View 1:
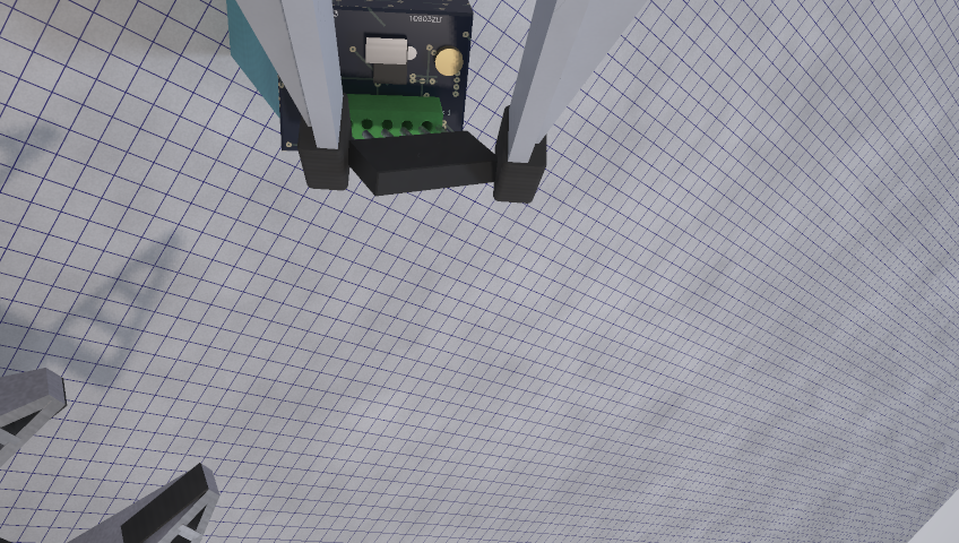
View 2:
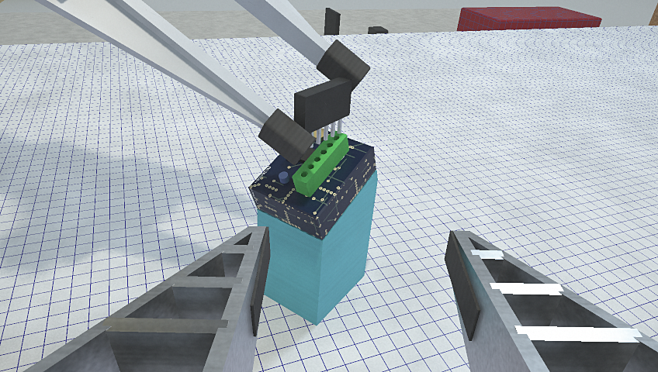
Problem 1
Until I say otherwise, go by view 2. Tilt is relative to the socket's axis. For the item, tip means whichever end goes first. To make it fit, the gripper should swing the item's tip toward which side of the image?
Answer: Right

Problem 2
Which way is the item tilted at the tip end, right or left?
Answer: Left

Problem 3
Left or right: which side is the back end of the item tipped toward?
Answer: Right

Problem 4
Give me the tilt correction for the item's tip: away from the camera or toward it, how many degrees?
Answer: Away from the camera, 16°

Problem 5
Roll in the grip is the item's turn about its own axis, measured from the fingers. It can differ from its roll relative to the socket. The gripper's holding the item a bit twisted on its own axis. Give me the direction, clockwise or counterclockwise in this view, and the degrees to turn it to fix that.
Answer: Counterclockwise, 3°

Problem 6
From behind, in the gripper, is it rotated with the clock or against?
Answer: with

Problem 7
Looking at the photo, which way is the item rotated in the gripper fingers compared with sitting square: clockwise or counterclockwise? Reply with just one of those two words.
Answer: clockwise

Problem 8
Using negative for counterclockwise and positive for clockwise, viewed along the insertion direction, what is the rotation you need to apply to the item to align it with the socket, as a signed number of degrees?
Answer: -4°

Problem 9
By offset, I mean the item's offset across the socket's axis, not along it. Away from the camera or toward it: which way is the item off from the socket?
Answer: away

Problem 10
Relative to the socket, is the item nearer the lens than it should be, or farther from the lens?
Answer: Farther

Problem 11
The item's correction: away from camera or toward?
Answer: Toward the camera.

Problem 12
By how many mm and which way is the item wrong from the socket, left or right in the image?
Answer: 2 mm right

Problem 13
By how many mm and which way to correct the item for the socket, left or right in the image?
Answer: 2 mm left
